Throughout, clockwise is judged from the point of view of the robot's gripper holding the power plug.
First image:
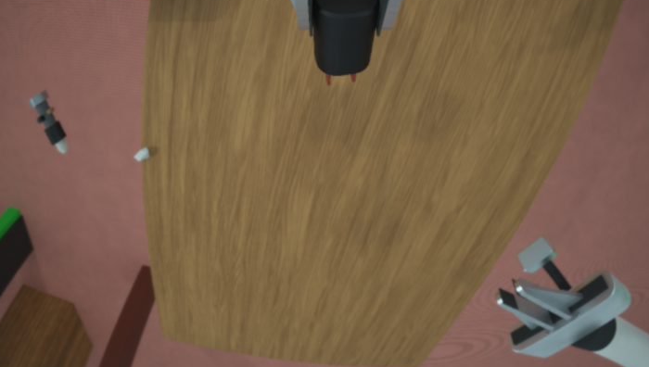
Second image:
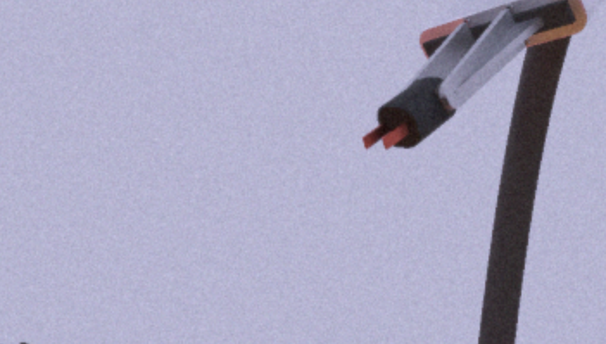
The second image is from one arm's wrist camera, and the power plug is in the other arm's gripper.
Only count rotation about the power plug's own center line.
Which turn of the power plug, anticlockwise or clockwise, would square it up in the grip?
Clockwise

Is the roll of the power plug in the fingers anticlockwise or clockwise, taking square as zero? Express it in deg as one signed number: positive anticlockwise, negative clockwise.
9.3
